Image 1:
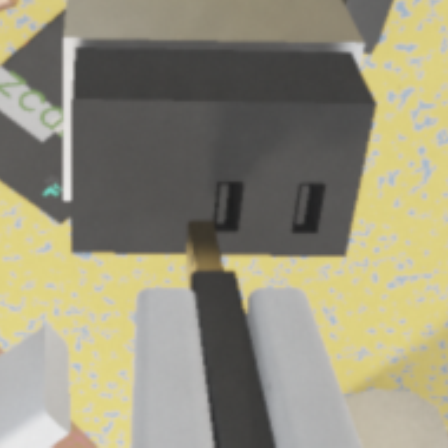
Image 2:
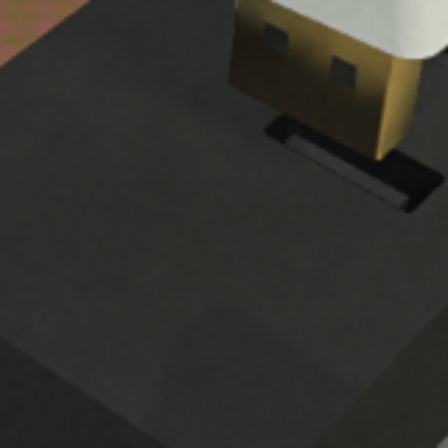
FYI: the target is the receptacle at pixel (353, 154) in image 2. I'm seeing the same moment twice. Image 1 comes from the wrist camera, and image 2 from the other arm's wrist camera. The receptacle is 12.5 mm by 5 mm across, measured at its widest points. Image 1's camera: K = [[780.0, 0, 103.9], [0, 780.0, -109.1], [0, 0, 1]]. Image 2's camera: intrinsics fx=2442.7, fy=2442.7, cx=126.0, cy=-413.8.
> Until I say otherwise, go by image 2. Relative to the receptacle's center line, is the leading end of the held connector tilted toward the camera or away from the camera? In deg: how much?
toward, 2°
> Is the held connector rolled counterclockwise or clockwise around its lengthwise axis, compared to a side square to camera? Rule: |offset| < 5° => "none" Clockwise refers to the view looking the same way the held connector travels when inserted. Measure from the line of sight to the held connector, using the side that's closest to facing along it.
clockwise
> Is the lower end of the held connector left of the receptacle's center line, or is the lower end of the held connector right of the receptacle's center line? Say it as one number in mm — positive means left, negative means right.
2.8
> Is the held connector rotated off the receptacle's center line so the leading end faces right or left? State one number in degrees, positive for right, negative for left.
0
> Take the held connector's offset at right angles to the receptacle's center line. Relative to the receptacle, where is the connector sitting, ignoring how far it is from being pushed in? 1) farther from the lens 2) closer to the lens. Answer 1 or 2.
2
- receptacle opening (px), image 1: [228, 207]
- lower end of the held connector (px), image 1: [199, 245]
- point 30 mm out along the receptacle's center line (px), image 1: [256, 361]
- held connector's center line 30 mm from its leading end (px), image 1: [230, 416]
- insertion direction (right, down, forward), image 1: [0.00, -0.41, 0.91]
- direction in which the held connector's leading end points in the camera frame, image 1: [-0.04, -0.39, 0.92]
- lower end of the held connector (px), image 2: [318, 108]
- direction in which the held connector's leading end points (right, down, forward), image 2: [-0.07, 0.89, 0.44]
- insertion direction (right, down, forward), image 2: [-0.06, 0.88, 0.48]
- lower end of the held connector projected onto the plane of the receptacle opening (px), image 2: [306, 203]
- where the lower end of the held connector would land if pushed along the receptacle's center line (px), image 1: [194, 208]
